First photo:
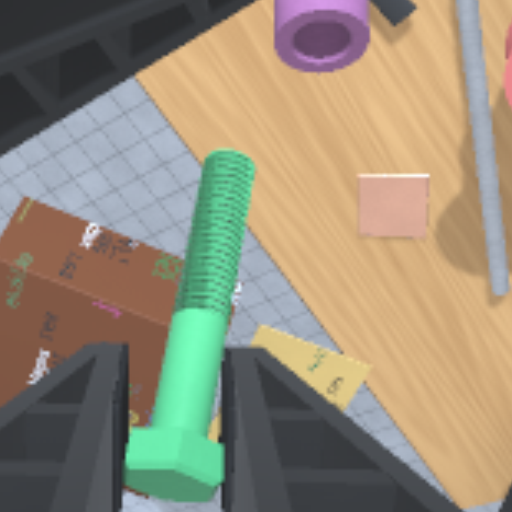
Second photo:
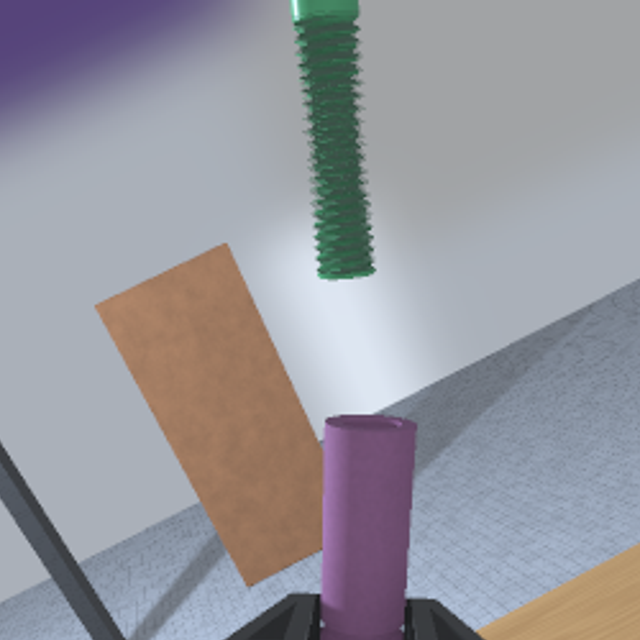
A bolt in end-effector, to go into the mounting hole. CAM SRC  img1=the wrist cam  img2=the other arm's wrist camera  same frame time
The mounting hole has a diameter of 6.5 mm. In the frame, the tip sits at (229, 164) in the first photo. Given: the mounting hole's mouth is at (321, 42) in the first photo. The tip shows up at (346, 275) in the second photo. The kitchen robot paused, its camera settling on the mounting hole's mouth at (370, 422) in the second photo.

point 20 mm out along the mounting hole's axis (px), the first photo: (326, 192)
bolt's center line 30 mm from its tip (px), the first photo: (183, 407)
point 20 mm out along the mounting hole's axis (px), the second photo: (378, 233)
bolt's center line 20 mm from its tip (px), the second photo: (326, 23)
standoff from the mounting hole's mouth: 16.0 mm
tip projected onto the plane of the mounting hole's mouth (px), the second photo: (342, 438)
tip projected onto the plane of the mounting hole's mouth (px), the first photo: (230, 47)
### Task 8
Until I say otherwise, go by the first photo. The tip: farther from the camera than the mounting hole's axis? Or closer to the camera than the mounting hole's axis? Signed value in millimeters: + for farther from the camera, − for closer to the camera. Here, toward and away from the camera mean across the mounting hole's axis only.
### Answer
0.2
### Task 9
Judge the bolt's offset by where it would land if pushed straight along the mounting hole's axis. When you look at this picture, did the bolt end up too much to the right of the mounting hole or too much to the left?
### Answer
left
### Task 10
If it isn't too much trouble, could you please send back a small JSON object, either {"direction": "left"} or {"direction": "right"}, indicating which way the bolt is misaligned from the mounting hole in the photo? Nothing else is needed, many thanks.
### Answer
{"direction": "left"}
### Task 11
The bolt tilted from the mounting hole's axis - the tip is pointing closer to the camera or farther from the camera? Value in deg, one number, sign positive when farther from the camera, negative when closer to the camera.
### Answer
4
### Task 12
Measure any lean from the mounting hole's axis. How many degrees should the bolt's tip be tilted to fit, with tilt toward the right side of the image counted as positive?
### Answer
-8°
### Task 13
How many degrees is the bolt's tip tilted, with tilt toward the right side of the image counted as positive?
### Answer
8°
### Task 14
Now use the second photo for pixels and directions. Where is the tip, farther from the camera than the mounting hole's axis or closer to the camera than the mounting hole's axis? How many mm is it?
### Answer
closer, 10.0 mm
